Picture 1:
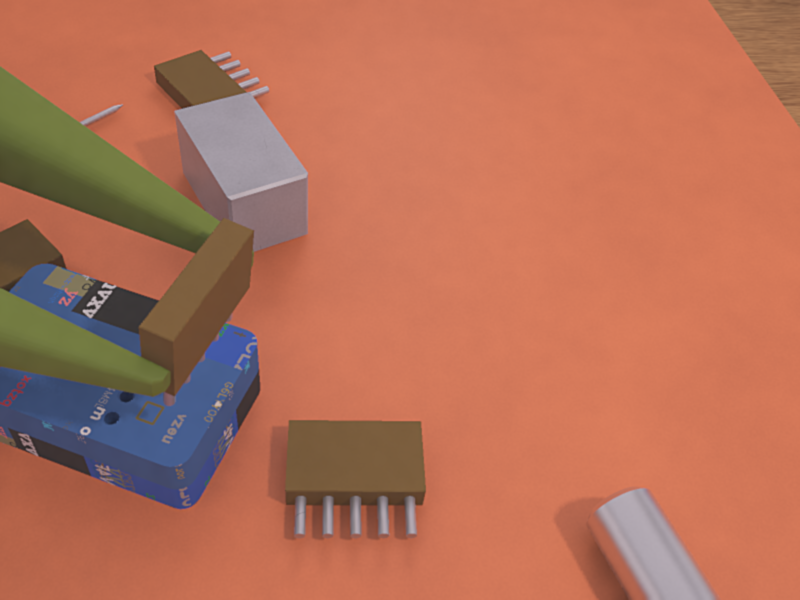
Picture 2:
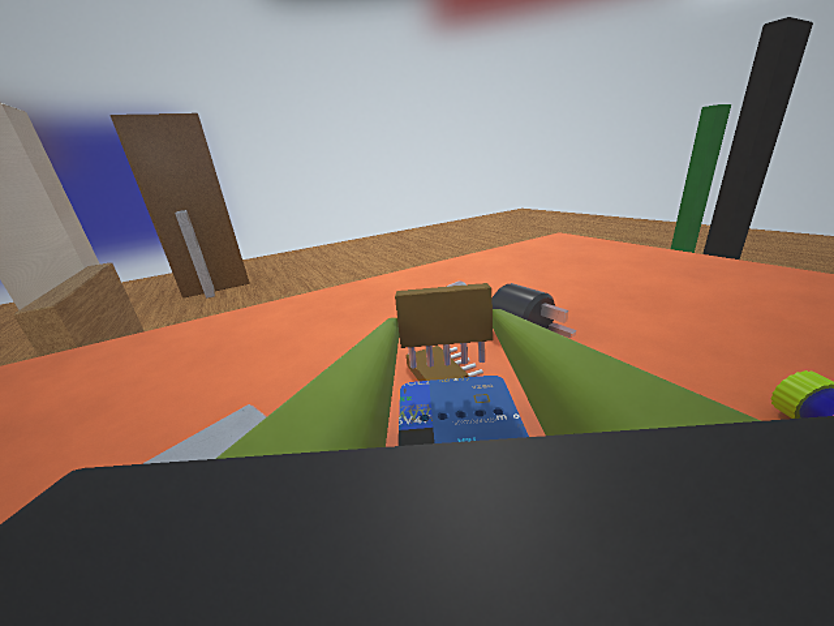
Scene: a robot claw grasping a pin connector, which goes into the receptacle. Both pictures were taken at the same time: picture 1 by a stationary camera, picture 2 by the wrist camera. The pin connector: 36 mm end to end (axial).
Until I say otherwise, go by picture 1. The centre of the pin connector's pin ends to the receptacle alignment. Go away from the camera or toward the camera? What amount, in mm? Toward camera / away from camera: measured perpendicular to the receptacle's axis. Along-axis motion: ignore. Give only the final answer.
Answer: away, 9.1 mm
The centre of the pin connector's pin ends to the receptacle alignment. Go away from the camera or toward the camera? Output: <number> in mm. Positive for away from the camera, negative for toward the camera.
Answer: 9.1
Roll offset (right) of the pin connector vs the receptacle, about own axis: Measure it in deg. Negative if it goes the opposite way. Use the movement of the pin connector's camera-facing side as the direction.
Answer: -1
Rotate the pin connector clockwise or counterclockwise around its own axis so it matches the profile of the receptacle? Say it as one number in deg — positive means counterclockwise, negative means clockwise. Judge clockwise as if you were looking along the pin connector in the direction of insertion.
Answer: 1
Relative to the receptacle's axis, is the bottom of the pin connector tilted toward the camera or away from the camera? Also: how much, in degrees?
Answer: away, 4 degrees
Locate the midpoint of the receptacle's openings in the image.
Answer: (141, 374)
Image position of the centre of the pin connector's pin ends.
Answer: (199, 357)
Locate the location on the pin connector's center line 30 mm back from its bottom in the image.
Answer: (199, 290)
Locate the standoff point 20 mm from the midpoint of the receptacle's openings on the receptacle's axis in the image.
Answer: (130, 331)
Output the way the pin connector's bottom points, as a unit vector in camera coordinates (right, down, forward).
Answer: [-0.18, 0.62, 0.76]
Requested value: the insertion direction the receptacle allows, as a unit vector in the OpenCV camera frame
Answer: [-0.07, 0.66, 0.75]
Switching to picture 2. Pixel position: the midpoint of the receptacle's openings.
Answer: (461, 414)
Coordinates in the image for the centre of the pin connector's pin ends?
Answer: (447, 364)
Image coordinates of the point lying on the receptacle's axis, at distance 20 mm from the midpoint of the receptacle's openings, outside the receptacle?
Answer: (459, 375)
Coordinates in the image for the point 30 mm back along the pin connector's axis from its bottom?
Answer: (443, 302)
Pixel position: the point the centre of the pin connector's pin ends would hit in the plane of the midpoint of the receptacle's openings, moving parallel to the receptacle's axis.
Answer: (449, 388)
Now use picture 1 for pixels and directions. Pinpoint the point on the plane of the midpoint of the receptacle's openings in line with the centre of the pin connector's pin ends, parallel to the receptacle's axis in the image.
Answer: (203, 386)
